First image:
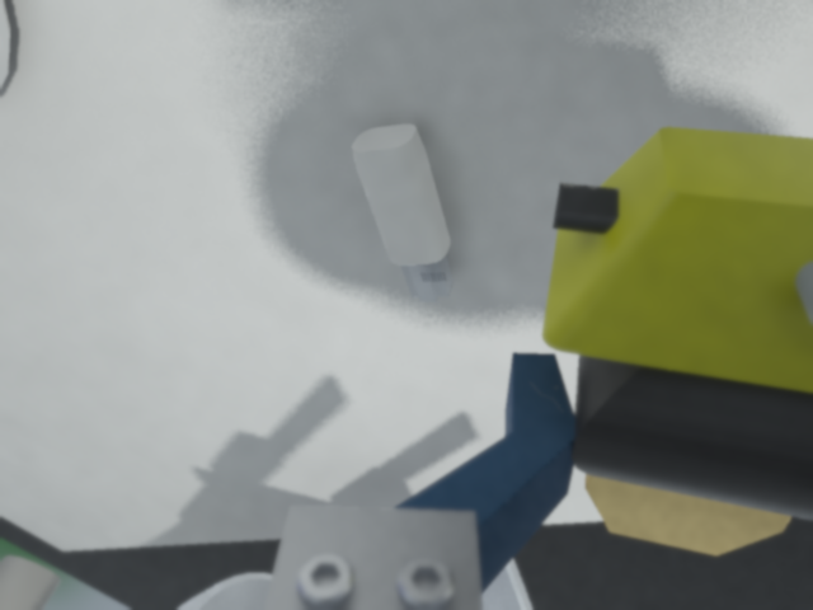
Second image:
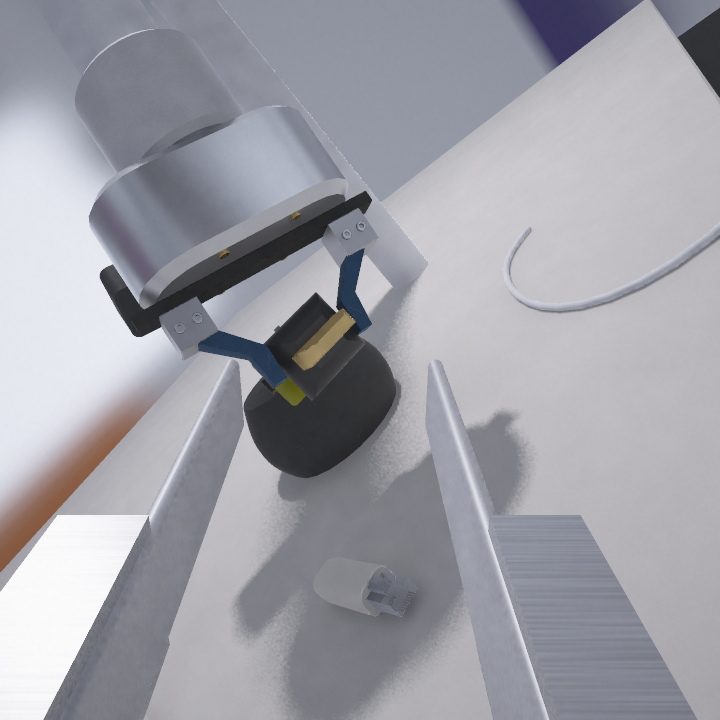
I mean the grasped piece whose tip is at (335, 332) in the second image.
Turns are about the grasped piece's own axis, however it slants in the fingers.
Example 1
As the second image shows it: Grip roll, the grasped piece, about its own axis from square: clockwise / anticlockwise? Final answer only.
anticlockwise
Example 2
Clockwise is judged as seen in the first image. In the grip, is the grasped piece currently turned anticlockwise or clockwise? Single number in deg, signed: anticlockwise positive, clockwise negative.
-14
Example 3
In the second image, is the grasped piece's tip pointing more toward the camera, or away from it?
toward
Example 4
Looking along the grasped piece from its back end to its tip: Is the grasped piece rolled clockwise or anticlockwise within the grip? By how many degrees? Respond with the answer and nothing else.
14° clockwise
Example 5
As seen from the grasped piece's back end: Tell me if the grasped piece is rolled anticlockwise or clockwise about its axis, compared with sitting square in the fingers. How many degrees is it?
14° clockwise
